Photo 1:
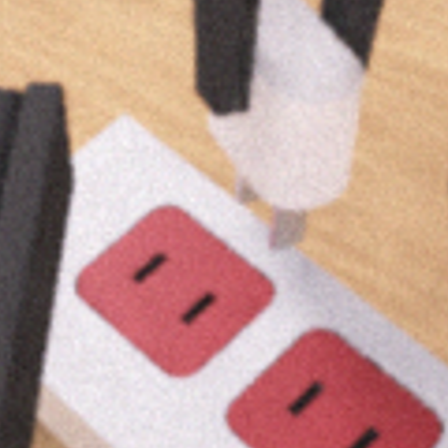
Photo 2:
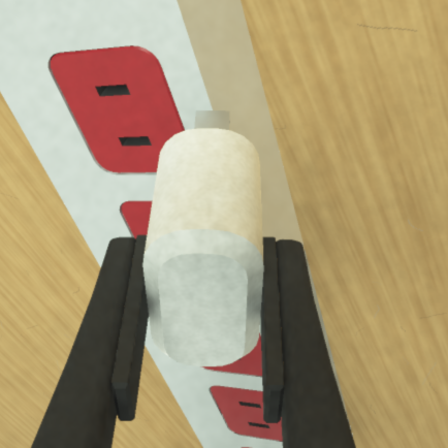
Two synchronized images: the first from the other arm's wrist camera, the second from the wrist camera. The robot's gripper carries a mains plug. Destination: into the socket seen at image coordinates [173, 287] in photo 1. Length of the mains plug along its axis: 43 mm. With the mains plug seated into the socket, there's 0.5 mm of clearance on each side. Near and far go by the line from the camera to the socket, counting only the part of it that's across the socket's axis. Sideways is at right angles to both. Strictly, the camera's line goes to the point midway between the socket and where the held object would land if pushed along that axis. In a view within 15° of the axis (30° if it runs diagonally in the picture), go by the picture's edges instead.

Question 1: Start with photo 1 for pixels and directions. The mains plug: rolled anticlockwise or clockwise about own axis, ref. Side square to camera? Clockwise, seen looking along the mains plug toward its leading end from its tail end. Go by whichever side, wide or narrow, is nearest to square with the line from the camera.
anticlockwise
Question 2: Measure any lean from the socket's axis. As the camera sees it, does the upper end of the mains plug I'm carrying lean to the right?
Yes
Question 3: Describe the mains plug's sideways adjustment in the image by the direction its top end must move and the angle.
Left, 14°
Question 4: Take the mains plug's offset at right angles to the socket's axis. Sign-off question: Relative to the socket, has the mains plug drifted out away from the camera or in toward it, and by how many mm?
Out away from the camera, 6.2 mm
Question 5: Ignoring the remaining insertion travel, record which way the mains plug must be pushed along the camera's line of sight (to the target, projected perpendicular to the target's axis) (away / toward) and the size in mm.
Toward, 6.2 mm
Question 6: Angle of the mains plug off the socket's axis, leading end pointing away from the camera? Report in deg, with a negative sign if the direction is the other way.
-8
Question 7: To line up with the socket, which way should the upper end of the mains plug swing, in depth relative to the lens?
Toward the lens
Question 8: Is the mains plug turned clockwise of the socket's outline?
Yes.
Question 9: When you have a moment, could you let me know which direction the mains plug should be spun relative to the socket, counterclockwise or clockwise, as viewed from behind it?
Counterclockwise
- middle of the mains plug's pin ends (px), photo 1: (268, 222)
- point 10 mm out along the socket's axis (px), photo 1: (164, 256)
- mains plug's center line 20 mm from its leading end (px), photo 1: (278, 139)
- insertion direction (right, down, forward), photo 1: [0.09, 0.66, 0.75]
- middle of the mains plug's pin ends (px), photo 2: (213, 140)
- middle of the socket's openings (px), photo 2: (124, 116)
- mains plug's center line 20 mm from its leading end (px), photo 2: (209, 208)
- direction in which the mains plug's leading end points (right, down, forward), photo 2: [0.01, -0.66, 0.75]
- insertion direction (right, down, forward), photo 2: [0.28, -0.68, 0.68]
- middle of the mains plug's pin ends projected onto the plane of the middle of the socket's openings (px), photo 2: (217, 131)
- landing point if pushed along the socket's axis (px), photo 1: (270, 231)
